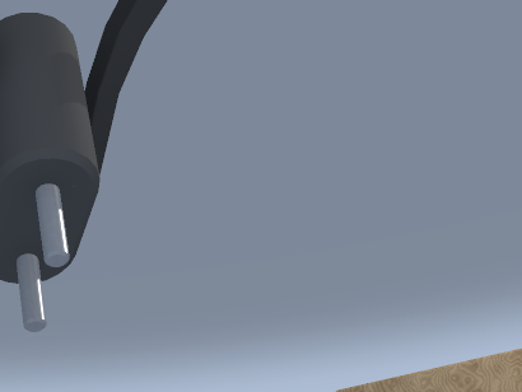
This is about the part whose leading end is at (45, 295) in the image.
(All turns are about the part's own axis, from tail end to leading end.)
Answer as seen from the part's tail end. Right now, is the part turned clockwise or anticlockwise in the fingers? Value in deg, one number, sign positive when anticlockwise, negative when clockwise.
-5.7

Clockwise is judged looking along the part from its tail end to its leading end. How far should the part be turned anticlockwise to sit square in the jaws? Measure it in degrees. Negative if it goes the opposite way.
5.7
